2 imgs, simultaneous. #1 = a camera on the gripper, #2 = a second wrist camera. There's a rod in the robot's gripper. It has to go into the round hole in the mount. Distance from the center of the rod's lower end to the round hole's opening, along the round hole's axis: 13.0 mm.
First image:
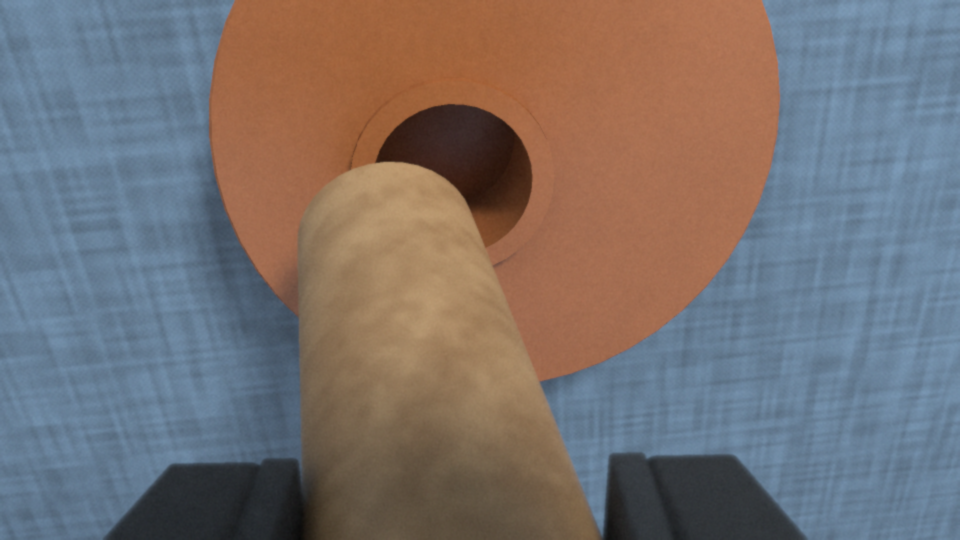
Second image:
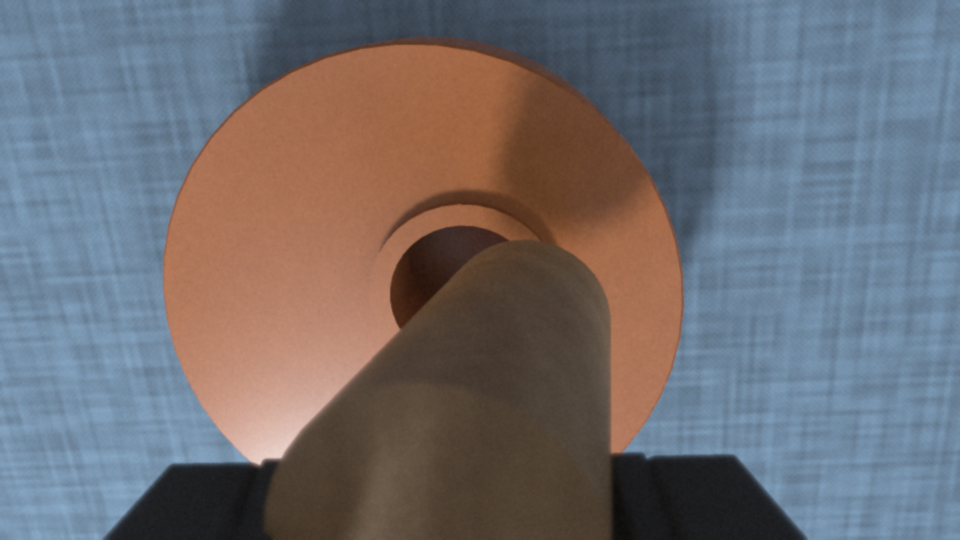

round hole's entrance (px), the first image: (453, 183)
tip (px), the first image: (387, 242)
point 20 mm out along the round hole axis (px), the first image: (464, 250)
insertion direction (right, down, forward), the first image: [-0.09, -0.45, 0.89]
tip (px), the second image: (525, 322)
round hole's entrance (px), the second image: (464, 297)
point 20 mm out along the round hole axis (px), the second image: (452, 362)
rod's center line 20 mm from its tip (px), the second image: (502, 379)
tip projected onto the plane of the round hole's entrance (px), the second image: (524, 284)
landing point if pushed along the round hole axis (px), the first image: (389, 199)
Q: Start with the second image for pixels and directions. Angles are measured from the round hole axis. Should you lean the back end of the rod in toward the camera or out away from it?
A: away
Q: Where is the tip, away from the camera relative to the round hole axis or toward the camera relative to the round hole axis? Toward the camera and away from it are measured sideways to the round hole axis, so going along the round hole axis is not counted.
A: toward
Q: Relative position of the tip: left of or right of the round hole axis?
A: right
